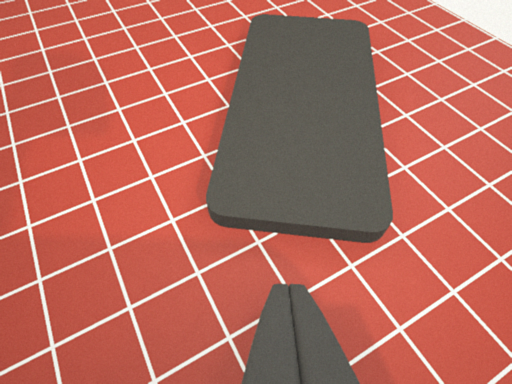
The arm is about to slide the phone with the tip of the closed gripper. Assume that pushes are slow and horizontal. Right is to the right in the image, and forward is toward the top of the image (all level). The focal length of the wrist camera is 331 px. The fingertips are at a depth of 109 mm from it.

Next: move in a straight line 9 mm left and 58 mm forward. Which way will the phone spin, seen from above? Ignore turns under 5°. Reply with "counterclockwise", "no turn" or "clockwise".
clockwise
